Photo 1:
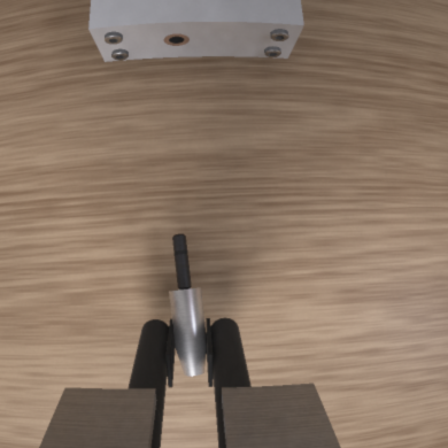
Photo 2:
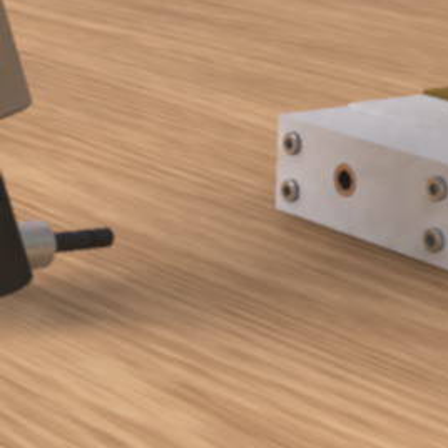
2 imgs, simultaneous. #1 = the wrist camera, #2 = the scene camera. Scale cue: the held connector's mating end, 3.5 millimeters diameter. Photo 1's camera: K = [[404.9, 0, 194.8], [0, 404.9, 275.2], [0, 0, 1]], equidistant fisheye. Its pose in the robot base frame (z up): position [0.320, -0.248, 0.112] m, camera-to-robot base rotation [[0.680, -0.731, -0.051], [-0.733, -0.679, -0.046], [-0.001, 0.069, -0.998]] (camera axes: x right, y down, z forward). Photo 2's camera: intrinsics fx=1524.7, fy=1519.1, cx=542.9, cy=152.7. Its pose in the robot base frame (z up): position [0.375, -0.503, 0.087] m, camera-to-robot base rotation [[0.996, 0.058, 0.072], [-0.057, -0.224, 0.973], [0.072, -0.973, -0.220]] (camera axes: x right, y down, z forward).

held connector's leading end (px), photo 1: (178, 234)
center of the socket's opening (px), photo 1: (176, 39)
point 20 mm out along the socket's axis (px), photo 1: (177, 106)
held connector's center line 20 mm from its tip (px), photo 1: (187, 313)
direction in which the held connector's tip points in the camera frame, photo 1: [-0.11, -0.99, 0.02]
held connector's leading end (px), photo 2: (110, 237)
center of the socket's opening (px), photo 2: (344, 180)
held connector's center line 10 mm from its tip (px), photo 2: (61, 242)
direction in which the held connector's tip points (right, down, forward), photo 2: [0.60, -0.04, 0.80]
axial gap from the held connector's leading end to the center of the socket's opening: 53 mm
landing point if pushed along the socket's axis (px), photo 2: (343, 196)
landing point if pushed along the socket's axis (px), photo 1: (175, 45)

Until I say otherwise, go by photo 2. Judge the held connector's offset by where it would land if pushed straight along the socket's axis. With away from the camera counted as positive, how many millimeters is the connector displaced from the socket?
1 mm

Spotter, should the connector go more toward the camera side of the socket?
Yes

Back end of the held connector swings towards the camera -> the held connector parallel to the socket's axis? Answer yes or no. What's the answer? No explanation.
no

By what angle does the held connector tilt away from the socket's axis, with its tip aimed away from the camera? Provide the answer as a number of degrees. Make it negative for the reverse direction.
7

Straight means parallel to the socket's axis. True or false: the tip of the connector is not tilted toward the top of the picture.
True

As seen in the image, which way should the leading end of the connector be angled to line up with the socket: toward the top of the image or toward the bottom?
top
